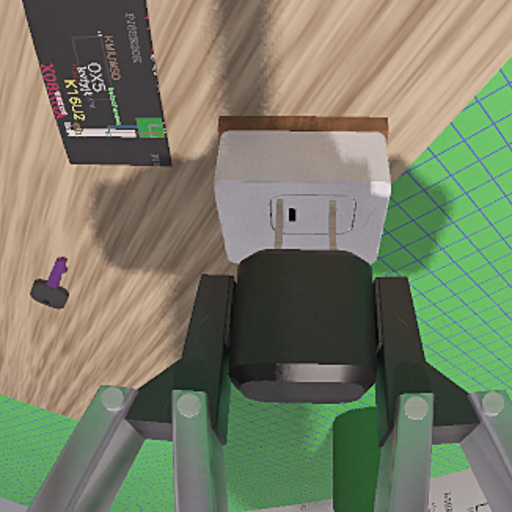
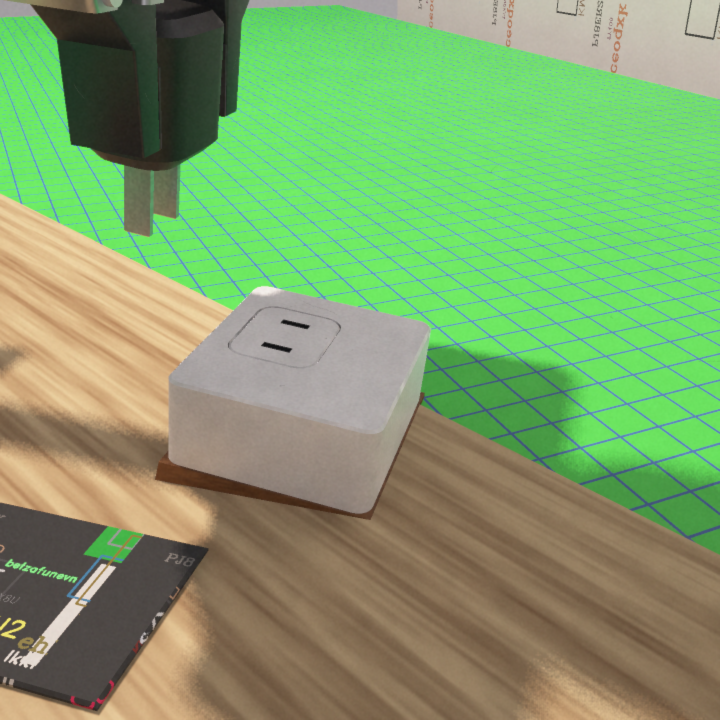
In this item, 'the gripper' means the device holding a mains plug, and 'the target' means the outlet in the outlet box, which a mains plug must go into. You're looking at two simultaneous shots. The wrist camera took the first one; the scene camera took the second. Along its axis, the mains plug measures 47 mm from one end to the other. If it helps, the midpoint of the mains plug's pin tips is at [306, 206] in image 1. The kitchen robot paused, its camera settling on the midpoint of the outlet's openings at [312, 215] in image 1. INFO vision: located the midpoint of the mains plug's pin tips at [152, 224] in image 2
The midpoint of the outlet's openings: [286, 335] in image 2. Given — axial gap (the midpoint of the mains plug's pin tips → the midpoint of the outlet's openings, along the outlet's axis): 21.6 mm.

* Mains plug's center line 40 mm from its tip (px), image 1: [302, 361]
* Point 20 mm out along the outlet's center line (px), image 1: [312, 269]
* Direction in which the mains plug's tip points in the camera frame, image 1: [0.02, -0.78, 0.63]
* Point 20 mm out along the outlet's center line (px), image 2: [292, 257]
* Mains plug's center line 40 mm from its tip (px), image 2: [155, 43]
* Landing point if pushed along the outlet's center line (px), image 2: [153, 308]
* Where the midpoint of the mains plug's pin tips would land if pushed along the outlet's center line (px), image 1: [306, 142]
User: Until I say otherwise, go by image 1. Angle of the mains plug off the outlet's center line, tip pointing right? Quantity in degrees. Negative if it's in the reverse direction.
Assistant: 0.5
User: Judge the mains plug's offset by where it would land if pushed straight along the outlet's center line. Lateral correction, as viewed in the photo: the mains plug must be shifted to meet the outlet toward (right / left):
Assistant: Right
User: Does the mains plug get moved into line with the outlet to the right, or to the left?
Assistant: right
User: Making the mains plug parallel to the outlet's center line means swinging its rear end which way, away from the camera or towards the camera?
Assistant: Towards
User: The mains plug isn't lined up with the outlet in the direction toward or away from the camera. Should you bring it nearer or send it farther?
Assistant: Farther
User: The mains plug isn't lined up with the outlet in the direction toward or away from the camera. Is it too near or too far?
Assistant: Too near
